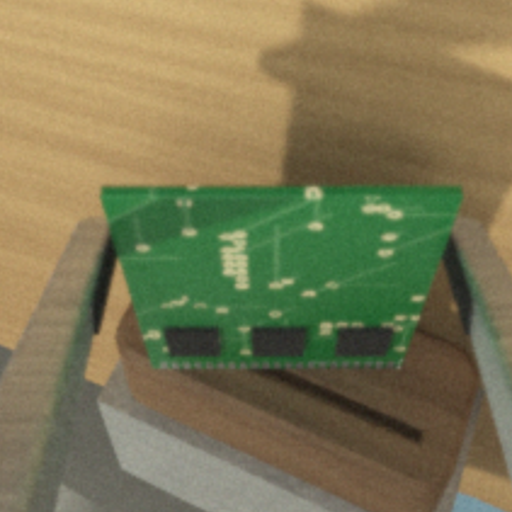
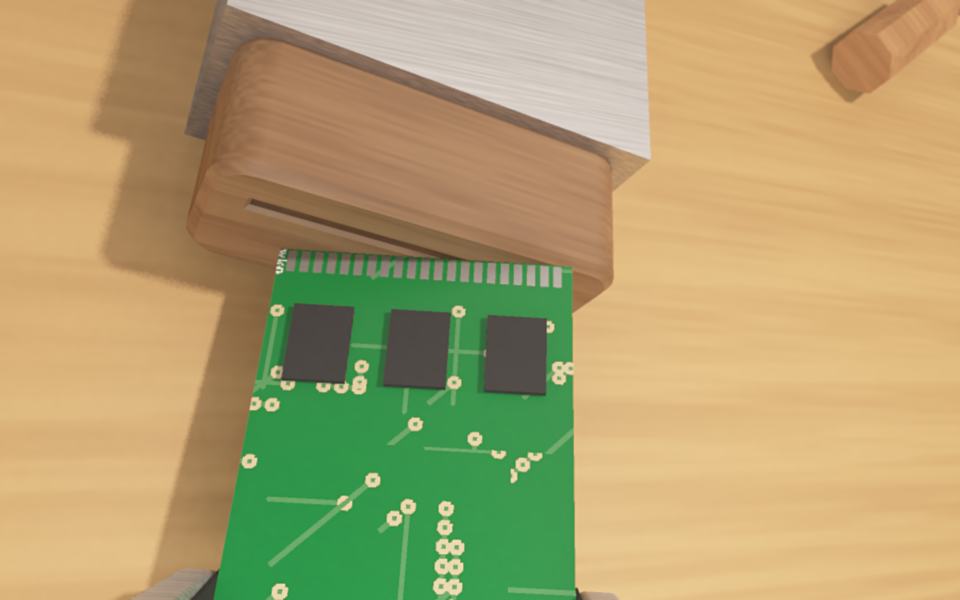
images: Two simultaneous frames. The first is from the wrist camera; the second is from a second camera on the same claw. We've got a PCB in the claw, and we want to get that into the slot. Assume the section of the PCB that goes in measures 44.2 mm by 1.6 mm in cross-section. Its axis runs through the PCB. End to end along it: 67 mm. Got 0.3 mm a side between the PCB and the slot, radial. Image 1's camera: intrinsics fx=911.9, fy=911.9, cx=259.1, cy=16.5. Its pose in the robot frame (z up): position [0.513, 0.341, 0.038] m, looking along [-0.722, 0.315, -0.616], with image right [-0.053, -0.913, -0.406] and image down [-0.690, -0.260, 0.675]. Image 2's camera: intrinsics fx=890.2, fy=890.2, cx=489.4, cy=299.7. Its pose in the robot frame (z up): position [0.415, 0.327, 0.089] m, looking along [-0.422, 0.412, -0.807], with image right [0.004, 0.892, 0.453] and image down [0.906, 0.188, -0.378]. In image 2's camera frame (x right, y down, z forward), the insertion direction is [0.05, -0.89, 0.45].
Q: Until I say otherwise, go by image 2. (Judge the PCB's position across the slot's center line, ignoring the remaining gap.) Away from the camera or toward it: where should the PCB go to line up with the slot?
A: Toward it
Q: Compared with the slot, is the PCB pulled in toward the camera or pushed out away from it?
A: Pushed out
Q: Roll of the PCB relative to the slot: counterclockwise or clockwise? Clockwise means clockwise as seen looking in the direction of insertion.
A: Counterclockwise
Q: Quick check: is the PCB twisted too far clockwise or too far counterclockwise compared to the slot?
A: counterclockwise
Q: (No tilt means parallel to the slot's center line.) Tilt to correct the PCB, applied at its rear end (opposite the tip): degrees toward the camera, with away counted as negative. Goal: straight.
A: -4°
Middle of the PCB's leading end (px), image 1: (276, 364)
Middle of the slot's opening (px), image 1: (299, 381)
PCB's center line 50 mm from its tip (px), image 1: (279, 248)
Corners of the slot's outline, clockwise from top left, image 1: (189, 326), (423, 429), (419, 441), (184, 337)
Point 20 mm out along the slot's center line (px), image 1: (303, 334)
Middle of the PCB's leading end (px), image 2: (427, 259)
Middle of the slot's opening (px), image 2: (399, 246)
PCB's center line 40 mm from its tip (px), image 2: (404, 517)
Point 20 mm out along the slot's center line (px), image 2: (386, 370)
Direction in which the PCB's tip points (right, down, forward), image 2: [0.04, -0.86, 0.51]
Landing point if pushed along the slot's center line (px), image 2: (427, 257)
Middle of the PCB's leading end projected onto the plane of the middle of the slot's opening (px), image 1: (276, 365)
